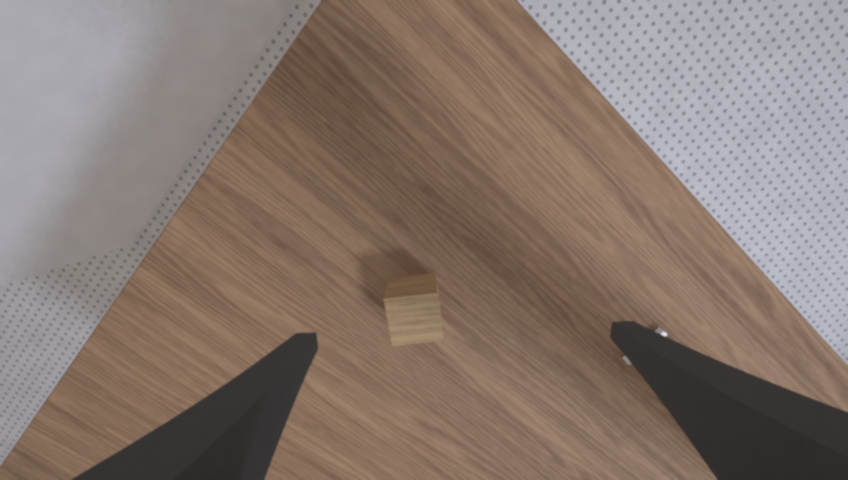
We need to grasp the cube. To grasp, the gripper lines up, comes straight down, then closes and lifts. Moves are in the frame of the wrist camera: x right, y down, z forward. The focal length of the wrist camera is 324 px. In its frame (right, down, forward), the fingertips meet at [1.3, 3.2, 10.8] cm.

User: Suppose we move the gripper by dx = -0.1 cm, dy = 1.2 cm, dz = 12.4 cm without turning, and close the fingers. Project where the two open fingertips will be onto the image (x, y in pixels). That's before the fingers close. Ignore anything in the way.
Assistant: [372, 302] and [509, 297]

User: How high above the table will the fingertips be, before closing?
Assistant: 2.1 cm

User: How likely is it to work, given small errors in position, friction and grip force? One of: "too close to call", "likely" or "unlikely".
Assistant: likely

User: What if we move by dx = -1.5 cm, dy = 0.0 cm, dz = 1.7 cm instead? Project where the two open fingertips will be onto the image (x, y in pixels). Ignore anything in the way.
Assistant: [292, 326] and [546, 317]

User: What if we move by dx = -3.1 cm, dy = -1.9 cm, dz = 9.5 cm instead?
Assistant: [317, 263] and [473, 257]

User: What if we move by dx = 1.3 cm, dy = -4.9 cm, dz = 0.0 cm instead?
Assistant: [355, 194] and [649, 181]

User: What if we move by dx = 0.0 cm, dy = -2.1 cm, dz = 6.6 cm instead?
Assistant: [357, 262] and [539, 255]
